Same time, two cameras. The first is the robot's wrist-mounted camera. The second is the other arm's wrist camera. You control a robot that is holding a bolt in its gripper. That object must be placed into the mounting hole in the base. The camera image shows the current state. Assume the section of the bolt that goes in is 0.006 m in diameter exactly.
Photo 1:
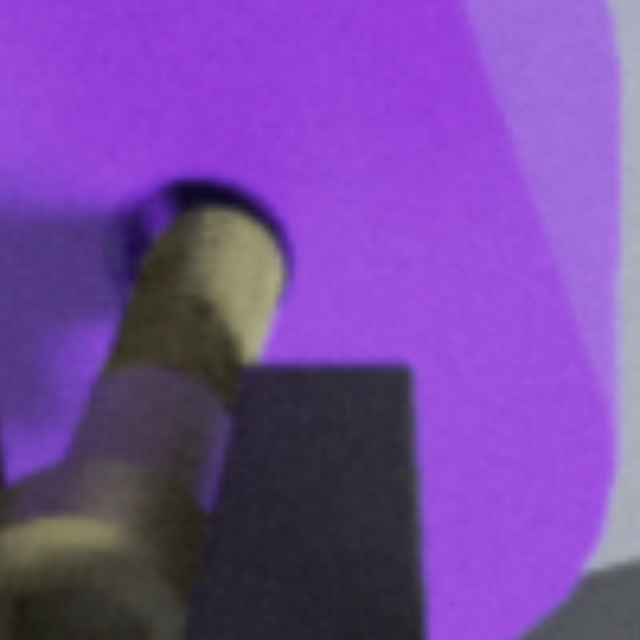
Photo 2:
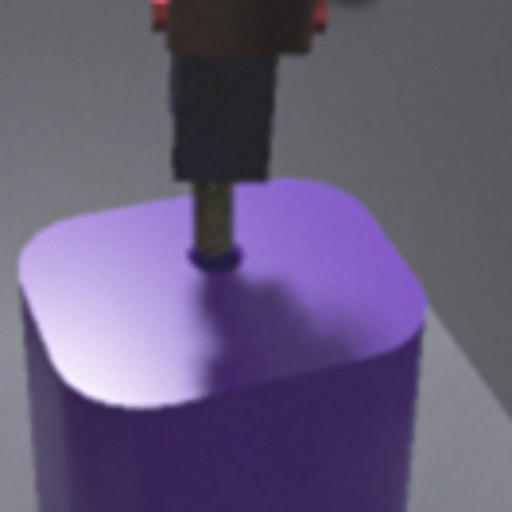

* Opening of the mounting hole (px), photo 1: (199, 258)
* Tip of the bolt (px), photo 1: (217, 268)
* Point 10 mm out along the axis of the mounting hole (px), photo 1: (164, 370)
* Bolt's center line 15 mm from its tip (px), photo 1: (153, 442)
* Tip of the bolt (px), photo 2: (213, 242)
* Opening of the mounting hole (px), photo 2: (215, 255)
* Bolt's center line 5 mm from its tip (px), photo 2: (213, 214)
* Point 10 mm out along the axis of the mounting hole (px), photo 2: (216, 197)
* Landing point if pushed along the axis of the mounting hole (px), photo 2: (213, 251)
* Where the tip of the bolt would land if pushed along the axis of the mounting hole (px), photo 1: (222, 251)
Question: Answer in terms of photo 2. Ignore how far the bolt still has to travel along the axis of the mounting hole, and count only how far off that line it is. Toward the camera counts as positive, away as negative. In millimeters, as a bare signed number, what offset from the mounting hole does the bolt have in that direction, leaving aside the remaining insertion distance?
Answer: -1
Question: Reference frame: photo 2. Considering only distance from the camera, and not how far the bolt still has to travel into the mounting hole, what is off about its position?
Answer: It is too far from the camera
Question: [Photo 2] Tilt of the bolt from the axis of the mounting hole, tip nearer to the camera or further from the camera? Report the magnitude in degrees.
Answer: 2° further
